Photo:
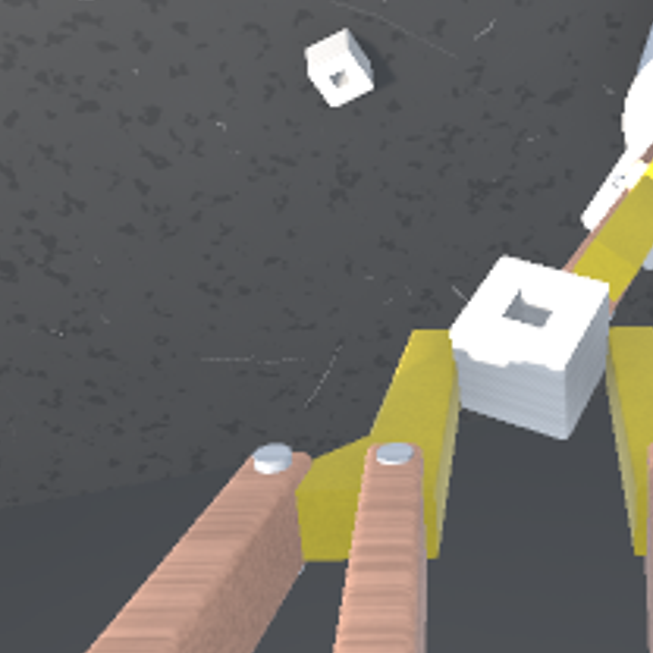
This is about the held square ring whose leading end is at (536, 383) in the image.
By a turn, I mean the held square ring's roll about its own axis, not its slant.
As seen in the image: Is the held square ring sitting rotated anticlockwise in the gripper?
no
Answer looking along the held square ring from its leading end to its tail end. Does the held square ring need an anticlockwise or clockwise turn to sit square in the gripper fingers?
clockwise
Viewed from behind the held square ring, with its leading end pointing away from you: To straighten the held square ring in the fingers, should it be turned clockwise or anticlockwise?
anticlockwise
